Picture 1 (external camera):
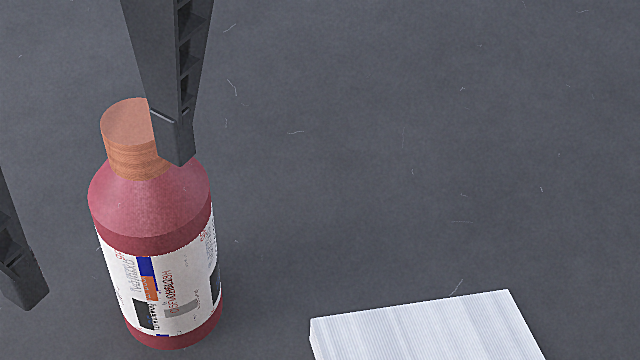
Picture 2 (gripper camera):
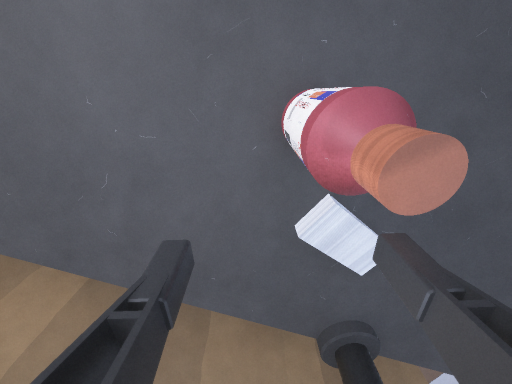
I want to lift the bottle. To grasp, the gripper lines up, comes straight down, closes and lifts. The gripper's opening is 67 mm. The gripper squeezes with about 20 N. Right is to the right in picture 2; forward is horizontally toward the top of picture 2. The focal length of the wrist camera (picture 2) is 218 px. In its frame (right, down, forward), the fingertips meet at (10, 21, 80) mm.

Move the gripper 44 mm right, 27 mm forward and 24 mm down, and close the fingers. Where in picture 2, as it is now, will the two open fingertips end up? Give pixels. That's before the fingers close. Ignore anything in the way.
(303, 162) and (462, 157)

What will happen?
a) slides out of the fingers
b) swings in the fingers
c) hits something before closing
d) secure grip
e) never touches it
d

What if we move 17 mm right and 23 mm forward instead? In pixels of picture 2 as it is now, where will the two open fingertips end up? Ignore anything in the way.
(237, 196) and (441, 190)

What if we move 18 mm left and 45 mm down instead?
(179, 198) and (300, 194)

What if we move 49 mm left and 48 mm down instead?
(127, 196) and (245, 192)

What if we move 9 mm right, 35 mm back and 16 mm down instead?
(228, 285) and (360, 281)
